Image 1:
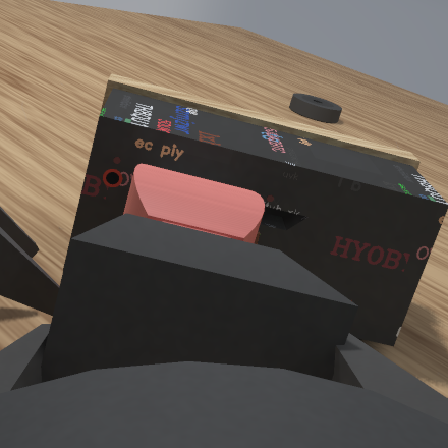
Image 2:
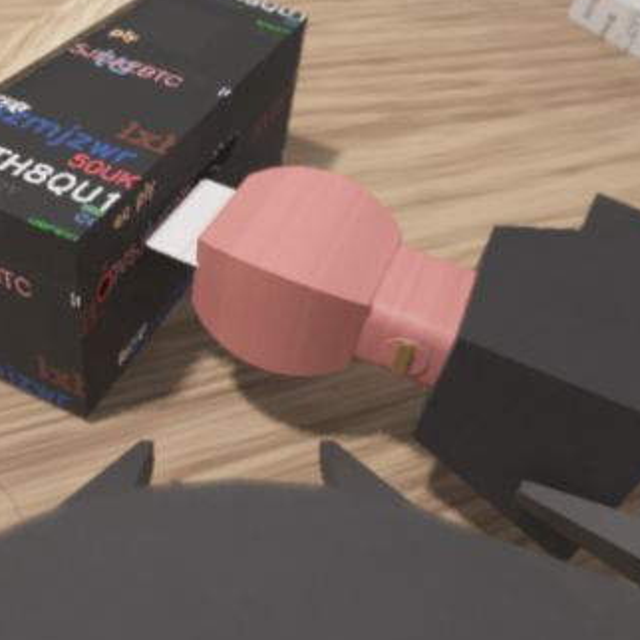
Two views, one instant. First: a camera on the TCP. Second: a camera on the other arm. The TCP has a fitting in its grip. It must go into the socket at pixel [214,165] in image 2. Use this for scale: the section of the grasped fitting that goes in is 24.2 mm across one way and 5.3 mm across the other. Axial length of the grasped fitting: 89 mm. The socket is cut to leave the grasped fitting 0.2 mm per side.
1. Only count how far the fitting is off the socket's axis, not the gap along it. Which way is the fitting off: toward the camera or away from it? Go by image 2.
Toward the camera, 19 mm.

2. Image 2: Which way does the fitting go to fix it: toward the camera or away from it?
Away from the camera, 19 mm.

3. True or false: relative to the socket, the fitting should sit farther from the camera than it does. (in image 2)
True

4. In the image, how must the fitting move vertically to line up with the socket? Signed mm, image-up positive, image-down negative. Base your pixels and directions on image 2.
+14 mm

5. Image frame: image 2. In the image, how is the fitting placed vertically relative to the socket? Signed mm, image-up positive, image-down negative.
-14 mm
